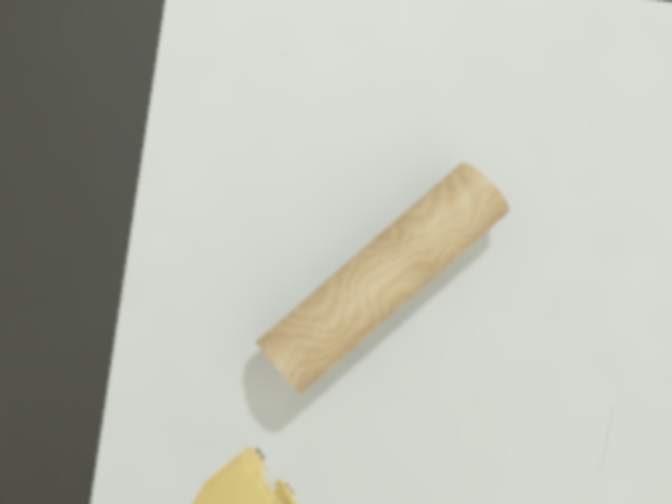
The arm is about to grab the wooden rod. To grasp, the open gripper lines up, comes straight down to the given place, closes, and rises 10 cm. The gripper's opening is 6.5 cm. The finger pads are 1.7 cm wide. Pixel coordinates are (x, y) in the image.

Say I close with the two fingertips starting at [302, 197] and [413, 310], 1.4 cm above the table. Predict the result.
It's held firmly, and lifts cleanly.
